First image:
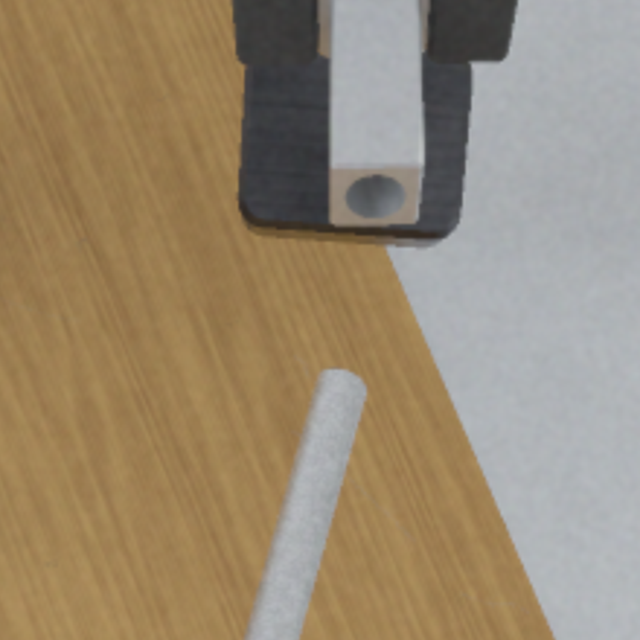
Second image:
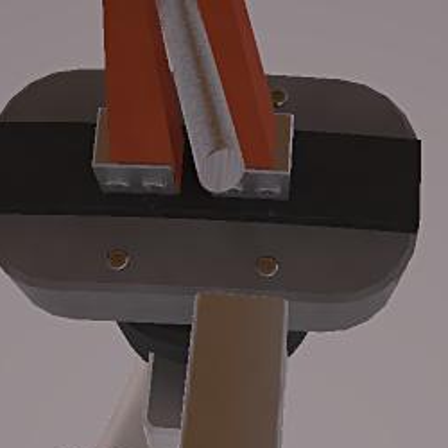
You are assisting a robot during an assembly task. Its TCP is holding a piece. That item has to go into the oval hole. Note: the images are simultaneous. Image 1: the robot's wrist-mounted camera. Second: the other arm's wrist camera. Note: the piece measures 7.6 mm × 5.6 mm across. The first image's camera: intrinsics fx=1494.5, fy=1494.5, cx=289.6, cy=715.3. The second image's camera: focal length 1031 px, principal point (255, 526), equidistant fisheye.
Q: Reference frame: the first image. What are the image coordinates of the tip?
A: (342, 384)
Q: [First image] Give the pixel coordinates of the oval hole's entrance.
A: (375, 197)
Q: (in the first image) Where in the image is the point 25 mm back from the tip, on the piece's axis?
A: (283, 594)
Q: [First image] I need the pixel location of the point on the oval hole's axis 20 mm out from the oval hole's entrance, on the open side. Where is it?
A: (376, 364)
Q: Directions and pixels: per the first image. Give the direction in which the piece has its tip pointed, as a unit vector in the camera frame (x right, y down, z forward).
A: [0.26, -0.94, 0.21]
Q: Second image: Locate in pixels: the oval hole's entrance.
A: (239, 326)
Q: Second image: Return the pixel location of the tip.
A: (221, 171)
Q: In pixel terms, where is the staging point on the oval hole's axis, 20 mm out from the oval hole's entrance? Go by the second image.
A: (250, 198)
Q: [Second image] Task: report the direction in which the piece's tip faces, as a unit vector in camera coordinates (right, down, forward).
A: [0.20, 0.88, -0.42]
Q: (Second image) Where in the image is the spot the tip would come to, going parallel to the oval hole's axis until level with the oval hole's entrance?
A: (207, 302)
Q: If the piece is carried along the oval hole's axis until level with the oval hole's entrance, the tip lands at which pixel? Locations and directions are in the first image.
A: (341, 216)
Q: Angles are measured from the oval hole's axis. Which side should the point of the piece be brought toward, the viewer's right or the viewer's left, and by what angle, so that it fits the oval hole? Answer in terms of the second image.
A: The viewer's left, 14.6°
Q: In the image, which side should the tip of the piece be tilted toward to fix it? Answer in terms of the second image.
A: Left
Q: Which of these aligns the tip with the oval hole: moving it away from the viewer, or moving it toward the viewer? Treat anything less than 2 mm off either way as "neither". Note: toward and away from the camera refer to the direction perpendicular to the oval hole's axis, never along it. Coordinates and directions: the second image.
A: Away
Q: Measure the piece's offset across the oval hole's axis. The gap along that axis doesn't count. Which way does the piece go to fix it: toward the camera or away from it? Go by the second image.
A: Away from the camera, 4 mm.
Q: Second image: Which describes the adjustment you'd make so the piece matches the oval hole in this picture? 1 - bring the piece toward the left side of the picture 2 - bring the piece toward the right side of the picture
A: 2
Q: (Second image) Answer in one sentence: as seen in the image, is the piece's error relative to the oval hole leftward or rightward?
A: Its error is leftward.
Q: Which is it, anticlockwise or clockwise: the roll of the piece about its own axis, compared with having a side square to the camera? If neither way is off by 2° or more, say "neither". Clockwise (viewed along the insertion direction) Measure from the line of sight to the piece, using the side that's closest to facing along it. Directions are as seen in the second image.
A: Anticlockwise
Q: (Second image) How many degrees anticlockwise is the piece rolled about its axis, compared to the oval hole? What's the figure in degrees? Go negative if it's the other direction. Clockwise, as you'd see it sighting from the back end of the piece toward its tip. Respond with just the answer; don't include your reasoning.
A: 1.6
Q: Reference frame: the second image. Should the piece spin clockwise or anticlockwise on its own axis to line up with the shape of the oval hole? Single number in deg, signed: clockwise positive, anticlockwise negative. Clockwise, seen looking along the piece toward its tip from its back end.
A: 1.6
